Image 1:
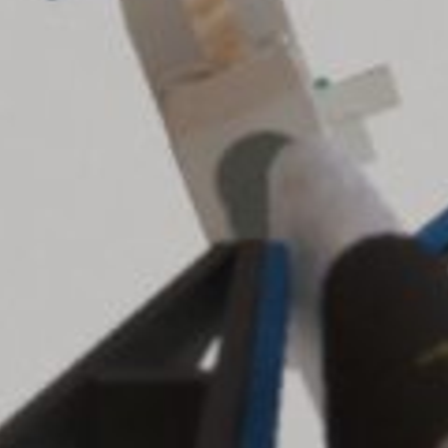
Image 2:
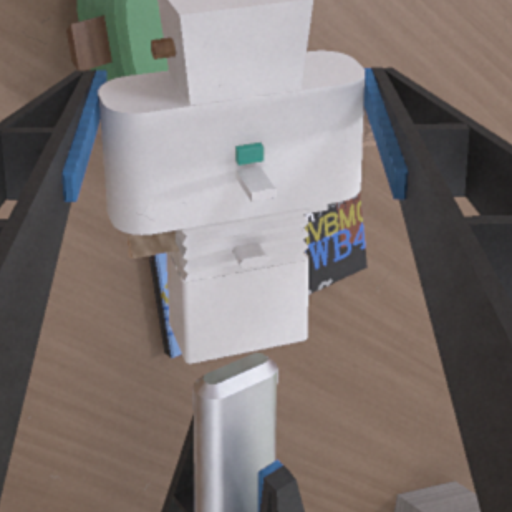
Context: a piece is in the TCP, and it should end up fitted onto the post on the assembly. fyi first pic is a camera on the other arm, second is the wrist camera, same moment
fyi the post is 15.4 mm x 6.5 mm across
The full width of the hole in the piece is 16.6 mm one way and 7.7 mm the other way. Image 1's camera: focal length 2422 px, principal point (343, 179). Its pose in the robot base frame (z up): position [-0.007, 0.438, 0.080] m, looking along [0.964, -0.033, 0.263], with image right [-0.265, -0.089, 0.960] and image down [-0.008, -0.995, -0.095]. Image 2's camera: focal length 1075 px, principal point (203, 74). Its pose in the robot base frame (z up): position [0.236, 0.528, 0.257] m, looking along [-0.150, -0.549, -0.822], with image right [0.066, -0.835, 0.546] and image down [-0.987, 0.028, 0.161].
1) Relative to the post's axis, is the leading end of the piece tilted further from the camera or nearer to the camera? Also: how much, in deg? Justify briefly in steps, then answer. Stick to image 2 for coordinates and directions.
Leading end at (237, 331)
50 mm back along its center line: (232, 46)
If it were straight, that would be at (238, 41)
The difference has a component of 4.9 px nearer to the camera
At about 2.32 px/mm, that's 4.9 / 2.32 = 2.1 mm
Its rear end leans asin(2.1 / 50) = 2° that way, so its leading end points further from the camera
Answer: 2° further
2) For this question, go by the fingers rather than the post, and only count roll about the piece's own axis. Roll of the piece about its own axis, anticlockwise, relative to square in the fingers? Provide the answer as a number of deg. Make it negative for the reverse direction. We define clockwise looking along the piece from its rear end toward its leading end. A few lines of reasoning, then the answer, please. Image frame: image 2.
Across its leading end, its midline runs from (177, 343) to (296, 320)
Square in the fingers, that would run from (175, 332) to (300, 331)
So it's rolled about 17° anticlockwise
Answer: 17
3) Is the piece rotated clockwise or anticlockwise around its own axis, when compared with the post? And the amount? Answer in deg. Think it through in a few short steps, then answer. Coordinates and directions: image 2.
Across its leading end, its midline runs from (177, 343) to (296, 320)
Matched to the post, that would run from (185, 355) to (286, 309)
So it's rolled about 18° clockwise
Answer: 18° clockwise
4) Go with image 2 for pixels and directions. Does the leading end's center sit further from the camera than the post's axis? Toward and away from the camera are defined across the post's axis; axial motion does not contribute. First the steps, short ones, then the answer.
Image 2: leading end at (237, 331), post at (235, 368)
Image 1: leading end at (286, 235), post at (312, 235)
Let g be the gap along the axis, d the offset away from image 2's camera, and s the offset to the right in image 2
s ≈ 0.3 mm
In image 2 it looks 5.8 mm out along the axis: 0.8 g + 0.59 d = 5.8
In image 1 it looks -1.7 mm across the axis (right is positive): -0.99 d + 0.16 s = -1.7
Solving: g = 5.9 mm, d = 1.8 mm
Answer: Yes
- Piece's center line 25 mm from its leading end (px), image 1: (259, 158)
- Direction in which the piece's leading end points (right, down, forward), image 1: [0.11, 0.24, -0.96]
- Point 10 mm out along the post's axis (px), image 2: (235, 316)
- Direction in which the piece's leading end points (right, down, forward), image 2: [0.03, 0.92, 0.40]
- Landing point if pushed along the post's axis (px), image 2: (237, 361)
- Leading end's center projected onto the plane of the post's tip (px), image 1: (295, 253)
